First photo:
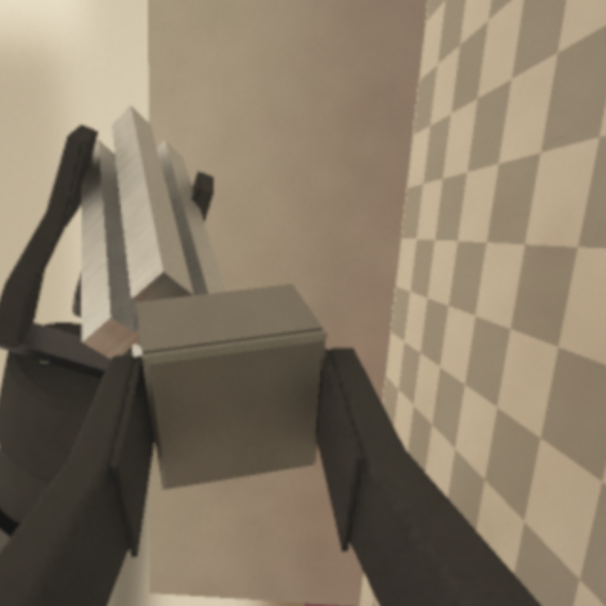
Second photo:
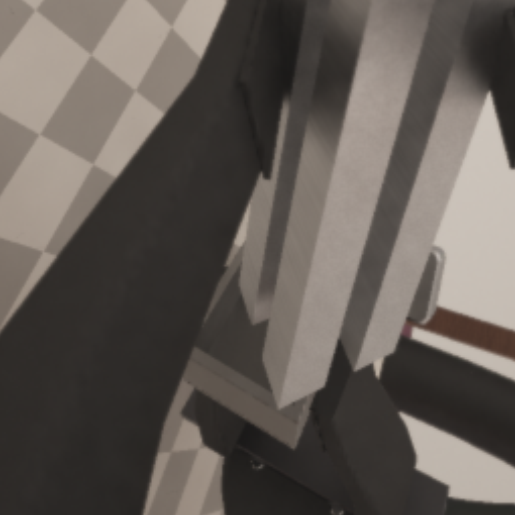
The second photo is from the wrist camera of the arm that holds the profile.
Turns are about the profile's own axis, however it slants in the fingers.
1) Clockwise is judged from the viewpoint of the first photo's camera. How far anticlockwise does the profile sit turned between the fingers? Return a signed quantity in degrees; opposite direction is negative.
-28
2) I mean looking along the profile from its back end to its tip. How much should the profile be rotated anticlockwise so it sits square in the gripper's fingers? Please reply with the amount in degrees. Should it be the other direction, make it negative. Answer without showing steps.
-28
